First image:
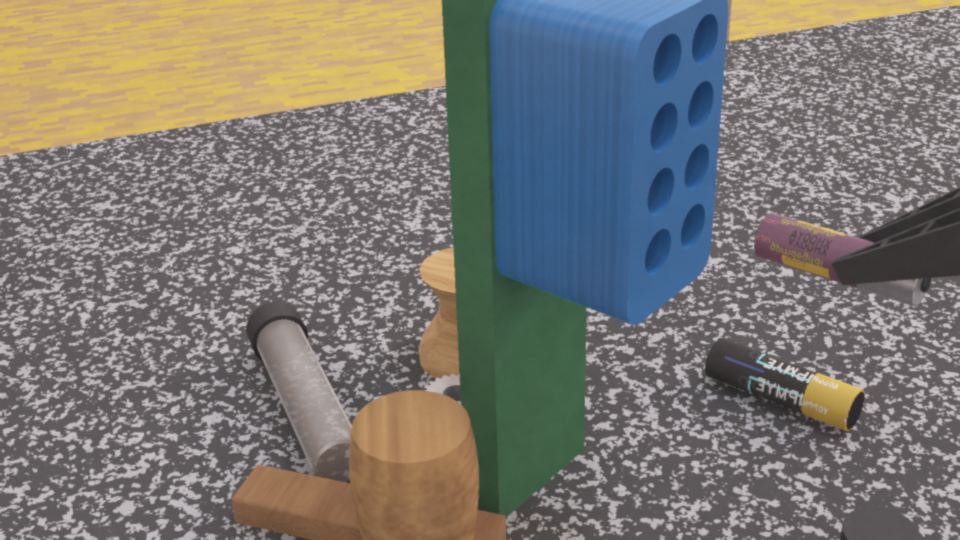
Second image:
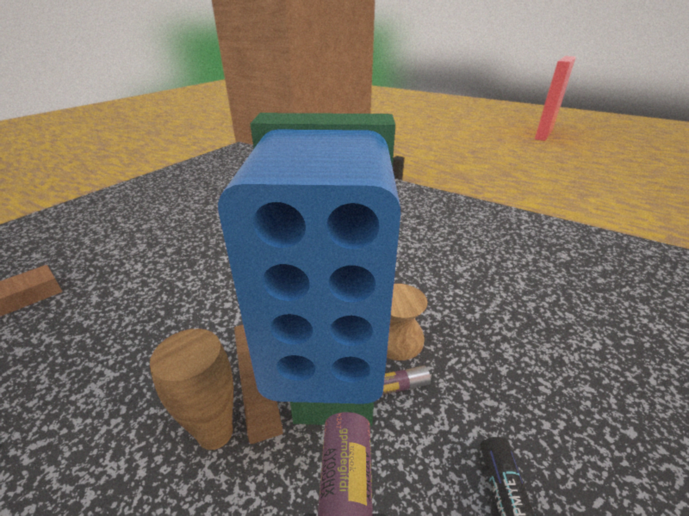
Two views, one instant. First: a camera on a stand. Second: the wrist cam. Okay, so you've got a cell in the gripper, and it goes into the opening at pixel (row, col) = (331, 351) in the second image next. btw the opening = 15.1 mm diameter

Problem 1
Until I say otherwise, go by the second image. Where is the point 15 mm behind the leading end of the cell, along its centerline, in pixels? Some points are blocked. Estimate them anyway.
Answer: [346, 474]
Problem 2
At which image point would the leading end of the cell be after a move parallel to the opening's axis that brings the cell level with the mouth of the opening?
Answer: [349, 360]
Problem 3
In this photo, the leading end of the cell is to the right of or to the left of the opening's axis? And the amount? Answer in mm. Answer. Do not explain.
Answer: left, 0.5 mm
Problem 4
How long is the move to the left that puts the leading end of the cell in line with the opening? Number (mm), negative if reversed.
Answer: -0.5
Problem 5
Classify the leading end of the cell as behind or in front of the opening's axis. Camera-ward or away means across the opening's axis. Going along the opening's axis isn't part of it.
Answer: behind
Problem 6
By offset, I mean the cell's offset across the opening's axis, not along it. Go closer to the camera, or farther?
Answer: Closer.
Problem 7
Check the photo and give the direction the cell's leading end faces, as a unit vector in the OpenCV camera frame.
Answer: [0.03, -0.57, 0.82]
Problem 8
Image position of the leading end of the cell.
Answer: [347, 424]
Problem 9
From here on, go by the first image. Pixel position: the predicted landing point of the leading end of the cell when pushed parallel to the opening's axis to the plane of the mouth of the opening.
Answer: [692, 212]
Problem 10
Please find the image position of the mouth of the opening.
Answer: [696, 167]
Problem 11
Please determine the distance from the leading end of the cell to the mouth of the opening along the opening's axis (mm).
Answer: 25.4 mm
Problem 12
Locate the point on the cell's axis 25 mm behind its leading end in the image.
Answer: [840, 258]
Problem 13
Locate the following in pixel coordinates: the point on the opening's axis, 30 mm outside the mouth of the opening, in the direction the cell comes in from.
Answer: [784, 192]
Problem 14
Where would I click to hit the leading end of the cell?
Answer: [764, 234]
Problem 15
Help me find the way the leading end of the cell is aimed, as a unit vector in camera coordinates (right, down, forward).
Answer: [-0.77, -0.29, 0.57]
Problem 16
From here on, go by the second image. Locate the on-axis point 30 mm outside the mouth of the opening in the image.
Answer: [349, 409]
